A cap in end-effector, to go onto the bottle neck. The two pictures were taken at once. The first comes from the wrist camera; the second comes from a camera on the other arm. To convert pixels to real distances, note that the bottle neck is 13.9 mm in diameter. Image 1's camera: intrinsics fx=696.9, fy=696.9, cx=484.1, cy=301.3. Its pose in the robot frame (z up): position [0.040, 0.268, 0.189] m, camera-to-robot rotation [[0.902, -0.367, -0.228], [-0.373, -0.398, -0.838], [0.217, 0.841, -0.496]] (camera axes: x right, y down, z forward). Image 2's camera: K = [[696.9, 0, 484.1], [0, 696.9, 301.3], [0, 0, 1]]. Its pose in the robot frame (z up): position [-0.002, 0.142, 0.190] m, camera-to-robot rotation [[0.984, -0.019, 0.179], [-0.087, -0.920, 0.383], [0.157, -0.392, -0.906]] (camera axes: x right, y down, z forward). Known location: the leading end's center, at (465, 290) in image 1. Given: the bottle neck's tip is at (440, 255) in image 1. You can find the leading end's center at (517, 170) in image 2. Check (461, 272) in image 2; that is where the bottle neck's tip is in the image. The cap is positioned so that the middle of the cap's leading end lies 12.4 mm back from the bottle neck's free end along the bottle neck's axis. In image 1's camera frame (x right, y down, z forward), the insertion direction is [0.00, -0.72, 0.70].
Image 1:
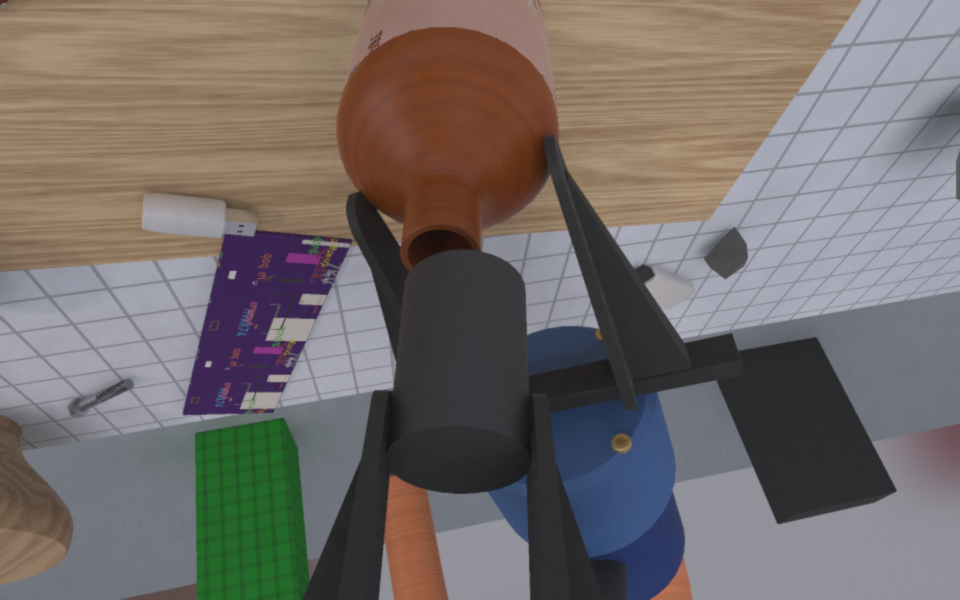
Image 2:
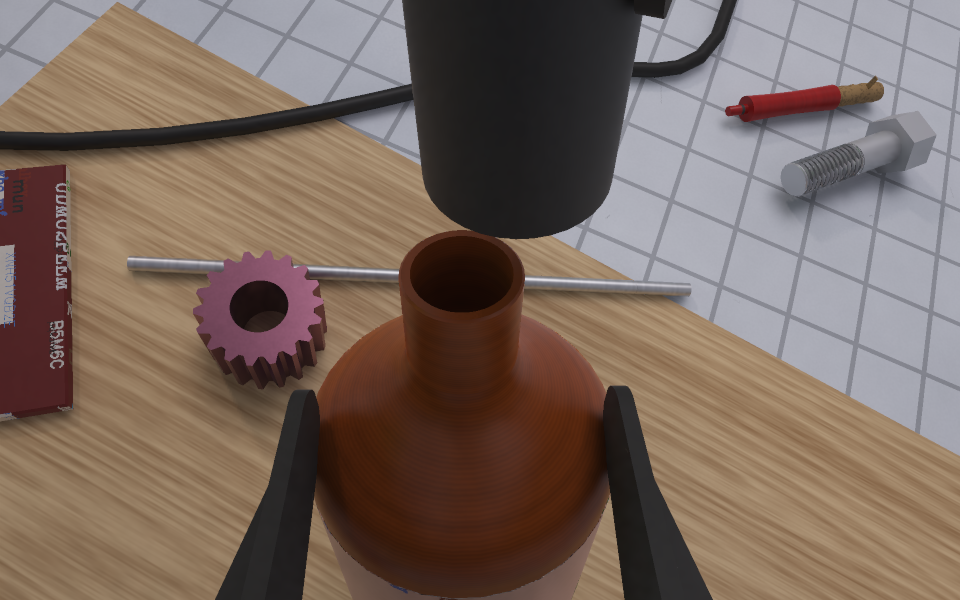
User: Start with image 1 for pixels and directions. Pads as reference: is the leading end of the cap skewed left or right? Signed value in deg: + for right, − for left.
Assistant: +0.5

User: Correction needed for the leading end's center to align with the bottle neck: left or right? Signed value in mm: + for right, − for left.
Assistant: -4.2

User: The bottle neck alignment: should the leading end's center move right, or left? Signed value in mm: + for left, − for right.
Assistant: +4.2

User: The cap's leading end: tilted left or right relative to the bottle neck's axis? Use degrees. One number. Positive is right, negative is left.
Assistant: +0.4

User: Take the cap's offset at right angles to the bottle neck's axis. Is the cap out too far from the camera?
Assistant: No

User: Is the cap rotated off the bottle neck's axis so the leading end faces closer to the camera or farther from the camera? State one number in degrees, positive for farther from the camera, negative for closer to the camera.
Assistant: -4.4

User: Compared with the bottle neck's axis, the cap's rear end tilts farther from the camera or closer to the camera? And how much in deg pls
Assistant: 4.4° farther
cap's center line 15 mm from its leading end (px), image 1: (462, 371)
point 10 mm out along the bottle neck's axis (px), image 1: (438, 296)
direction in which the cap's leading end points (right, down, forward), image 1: [0.01, -0.77, 0.64]
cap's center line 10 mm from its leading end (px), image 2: (519, 84)
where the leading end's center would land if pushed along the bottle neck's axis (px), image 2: (510, 257)
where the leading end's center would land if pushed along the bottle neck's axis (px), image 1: (466, 237)
